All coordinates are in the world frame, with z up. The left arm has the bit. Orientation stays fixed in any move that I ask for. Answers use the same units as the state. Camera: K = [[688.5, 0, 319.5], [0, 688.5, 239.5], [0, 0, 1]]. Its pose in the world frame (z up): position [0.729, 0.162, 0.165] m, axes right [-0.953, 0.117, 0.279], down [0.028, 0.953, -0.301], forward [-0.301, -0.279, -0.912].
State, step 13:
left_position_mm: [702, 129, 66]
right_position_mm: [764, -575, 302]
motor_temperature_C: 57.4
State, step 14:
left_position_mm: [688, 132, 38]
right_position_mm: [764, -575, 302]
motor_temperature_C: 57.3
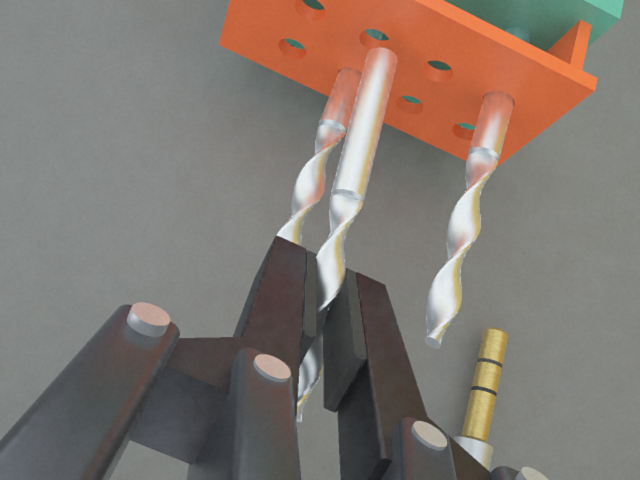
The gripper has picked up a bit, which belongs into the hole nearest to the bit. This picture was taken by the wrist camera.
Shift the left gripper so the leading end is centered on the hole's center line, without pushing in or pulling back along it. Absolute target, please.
[690, 131, 37]
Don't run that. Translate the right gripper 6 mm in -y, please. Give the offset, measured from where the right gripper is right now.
[0, -6, 0]
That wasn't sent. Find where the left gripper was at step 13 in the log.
[702, 129, 66]
